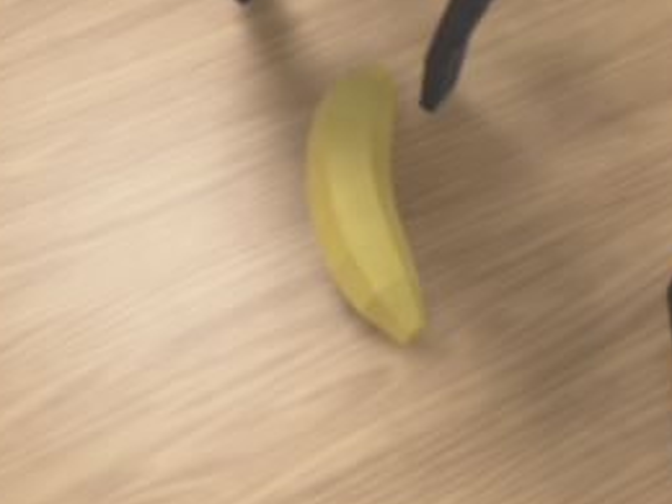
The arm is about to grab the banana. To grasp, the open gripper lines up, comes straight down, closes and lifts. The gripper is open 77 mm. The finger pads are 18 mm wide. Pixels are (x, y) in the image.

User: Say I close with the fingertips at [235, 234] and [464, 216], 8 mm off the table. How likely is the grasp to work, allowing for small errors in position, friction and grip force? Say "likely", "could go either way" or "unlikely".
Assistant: likely
